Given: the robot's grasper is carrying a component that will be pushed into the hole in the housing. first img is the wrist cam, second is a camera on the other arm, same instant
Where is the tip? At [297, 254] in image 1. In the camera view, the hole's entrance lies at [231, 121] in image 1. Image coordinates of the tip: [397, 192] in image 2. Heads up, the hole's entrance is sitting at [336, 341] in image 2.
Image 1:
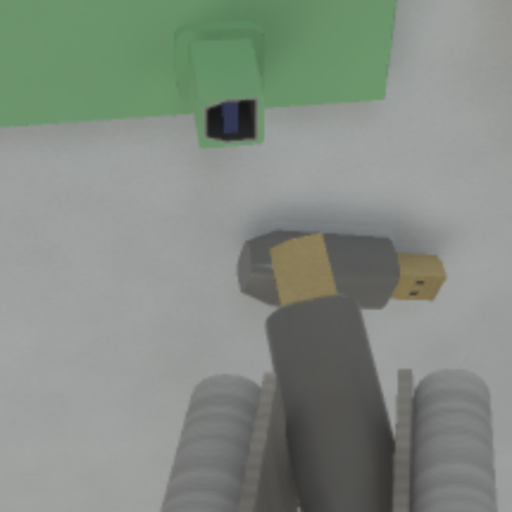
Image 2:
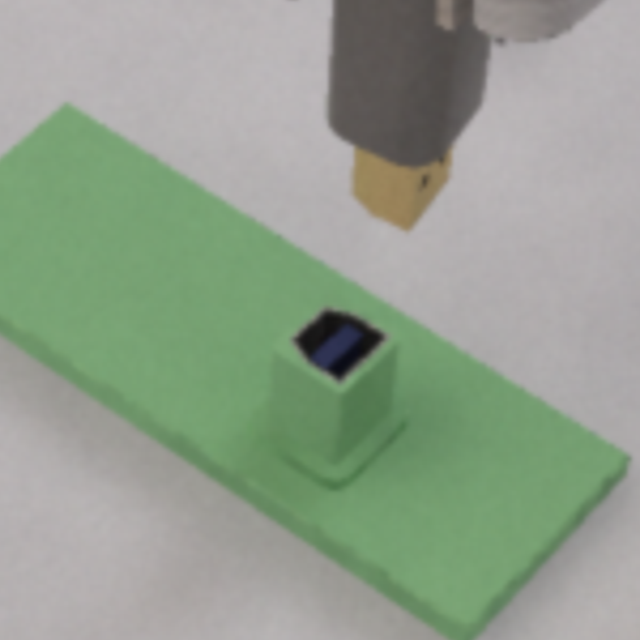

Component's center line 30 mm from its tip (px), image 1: [341, 448]
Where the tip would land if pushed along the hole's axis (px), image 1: [268, 119]
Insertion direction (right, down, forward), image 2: [0.00, 0.52, 0.85]
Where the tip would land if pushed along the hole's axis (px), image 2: [376, 368]
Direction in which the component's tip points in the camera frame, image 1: [-0.27, -0.76, 0.59]
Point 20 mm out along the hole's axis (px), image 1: [249, 217]
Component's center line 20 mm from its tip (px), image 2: [410, 48]

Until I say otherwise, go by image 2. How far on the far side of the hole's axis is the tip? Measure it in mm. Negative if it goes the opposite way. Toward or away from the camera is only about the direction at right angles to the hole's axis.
-3.2

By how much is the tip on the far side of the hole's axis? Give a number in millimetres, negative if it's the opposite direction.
-3.2

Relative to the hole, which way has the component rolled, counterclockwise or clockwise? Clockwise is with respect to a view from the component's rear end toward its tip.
Counterclockwise

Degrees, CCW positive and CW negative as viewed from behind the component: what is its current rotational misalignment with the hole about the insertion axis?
7°

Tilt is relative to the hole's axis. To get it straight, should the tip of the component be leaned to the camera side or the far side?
Lean it 3° to the camera side.

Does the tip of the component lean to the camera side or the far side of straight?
It leans to the far side, by 3°.

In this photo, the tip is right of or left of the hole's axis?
Right
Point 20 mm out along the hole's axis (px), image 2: [348, 216]
